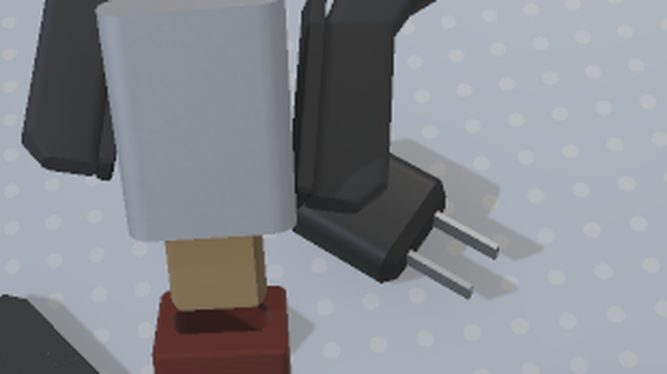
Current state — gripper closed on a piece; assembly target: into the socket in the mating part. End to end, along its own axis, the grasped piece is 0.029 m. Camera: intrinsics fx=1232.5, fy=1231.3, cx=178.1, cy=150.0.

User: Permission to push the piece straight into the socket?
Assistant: Yes. It's lined up and straight, so push it straight in.

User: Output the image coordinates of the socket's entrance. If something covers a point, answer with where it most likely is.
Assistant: (221, 317)

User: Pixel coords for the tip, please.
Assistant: (219, 295)

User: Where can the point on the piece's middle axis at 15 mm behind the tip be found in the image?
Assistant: (204, 148)

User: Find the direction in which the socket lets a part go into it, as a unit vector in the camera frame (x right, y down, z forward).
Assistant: [0.09, 0.92, 0.38]

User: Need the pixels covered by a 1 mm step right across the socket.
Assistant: 10.6

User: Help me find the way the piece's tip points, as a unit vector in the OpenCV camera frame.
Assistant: [0.10, 0.92, 0.38]

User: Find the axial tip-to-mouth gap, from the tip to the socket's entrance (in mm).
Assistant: 2.4

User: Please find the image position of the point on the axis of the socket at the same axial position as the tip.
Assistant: (219, 295)

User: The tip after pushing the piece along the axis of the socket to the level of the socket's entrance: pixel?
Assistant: (221, 317)
